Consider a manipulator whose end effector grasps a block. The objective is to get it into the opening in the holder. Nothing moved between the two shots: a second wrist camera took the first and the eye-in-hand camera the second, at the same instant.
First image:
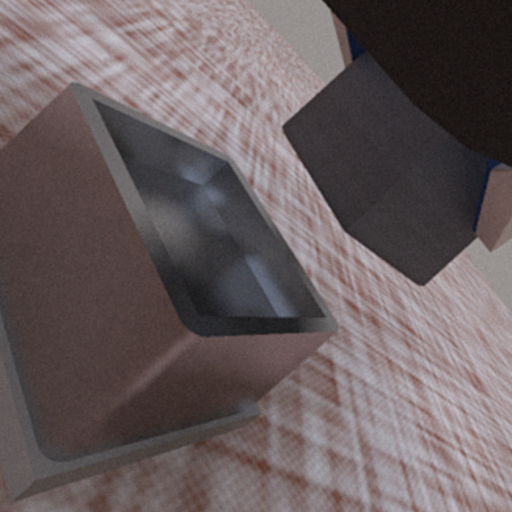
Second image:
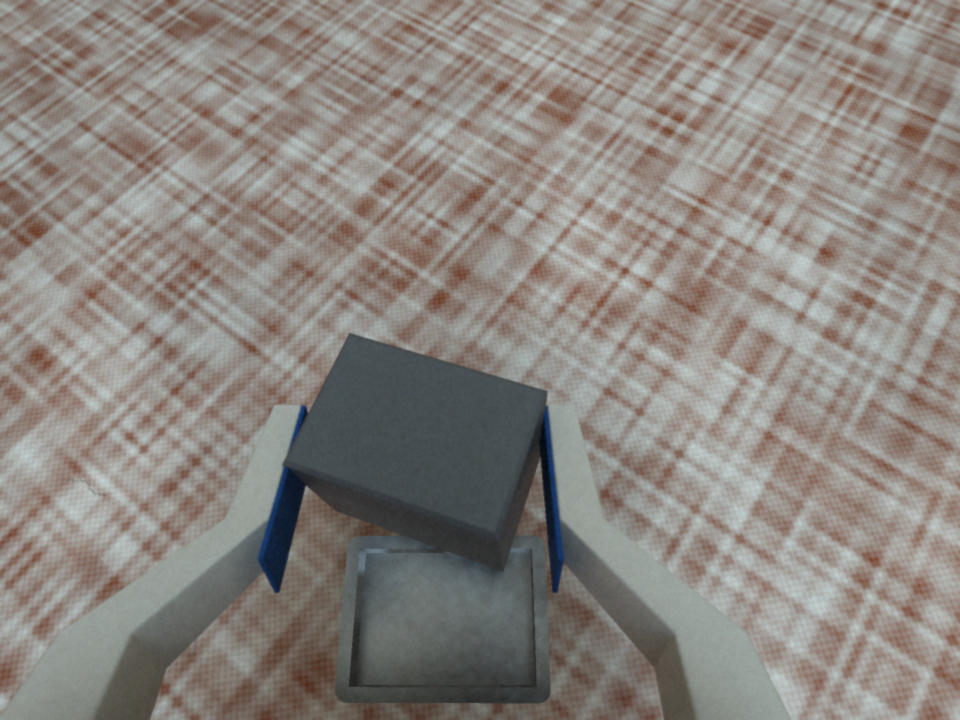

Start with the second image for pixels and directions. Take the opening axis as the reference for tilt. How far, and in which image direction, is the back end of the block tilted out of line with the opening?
1.9° to the left
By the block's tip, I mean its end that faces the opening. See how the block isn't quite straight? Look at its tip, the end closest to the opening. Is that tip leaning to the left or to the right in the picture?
Right
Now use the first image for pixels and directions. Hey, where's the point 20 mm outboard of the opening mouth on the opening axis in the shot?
(308, 134)
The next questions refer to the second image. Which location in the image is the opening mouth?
(444, 615)
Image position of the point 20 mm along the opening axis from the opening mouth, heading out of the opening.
(435, 611)
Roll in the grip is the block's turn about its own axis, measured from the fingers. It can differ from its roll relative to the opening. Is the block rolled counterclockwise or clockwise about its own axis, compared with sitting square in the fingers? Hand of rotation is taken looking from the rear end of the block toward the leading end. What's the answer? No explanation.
clockwise
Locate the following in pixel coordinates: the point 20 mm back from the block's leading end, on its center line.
(428, 454)
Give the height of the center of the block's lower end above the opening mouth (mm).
12
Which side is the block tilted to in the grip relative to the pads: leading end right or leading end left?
right
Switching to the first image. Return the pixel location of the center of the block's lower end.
(347, 206)
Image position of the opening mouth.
(218, 216)
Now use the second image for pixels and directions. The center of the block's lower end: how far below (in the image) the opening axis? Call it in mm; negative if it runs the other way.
-27
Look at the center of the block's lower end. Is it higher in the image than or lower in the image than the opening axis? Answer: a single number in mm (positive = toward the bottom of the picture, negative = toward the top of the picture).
-27
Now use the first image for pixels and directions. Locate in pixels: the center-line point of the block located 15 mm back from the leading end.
(398, 160)
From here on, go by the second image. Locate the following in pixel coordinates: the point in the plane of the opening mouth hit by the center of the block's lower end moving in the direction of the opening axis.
(444, 493)
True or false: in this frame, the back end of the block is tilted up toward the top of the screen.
True
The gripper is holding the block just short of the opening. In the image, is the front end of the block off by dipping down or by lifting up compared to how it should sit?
down
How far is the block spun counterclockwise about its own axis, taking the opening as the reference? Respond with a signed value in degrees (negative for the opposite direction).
-19.5
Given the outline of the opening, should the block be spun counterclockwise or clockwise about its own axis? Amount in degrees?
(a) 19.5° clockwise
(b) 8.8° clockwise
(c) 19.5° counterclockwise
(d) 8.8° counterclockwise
c
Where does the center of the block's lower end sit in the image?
(440, 482)
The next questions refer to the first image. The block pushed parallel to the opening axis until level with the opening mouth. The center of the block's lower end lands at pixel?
(308, 241)
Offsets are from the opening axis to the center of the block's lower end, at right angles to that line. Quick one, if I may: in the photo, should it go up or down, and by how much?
Up, 15 mm
